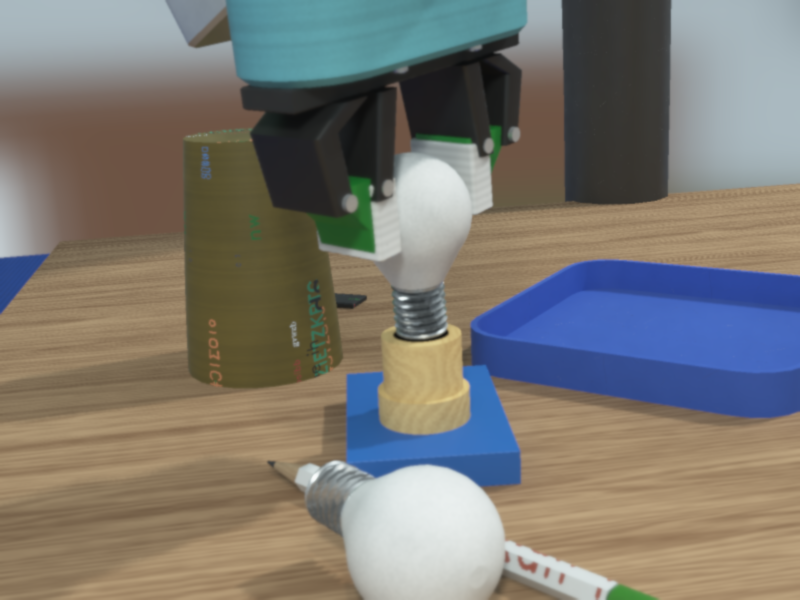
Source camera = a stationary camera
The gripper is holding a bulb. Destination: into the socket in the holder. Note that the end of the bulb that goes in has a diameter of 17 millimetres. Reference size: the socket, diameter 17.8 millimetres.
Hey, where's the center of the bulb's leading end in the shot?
(421, 329)
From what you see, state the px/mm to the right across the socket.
3.2
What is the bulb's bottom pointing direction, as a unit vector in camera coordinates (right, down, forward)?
[0.09, 0.92, 0.38]
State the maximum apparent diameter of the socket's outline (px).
56 px
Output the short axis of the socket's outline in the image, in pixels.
17 px
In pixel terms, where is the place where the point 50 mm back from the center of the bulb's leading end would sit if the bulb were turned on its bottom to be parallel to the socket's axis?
(414, 172)
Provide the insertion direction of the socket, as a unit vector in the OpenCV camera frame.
[0.05, 0.96, 0.27]
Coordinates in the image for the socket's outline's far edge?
(420, 325)
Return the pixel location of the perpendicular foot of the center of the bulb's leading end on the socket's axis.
(420, 330)
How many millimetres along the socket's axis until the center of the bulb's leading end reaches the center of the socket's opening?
1.1 mm
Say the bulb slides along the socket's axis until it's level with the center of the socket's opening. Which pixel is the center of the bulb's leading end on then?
(421, 332)
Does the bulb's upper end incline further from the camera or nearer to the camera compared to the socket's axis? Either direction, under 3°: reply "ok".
nearer
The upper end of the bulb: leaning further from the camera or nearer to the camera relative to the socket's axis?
nearer
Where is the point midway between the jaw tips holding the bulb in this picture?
(409, 227)
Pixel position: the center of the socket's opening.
(421, 333)
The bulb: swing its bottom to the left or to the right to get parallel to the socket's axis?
left
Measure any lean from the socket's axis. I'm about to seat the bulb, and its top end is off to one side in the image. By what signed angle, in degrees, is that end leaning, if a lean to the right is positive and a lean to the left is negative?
-2°
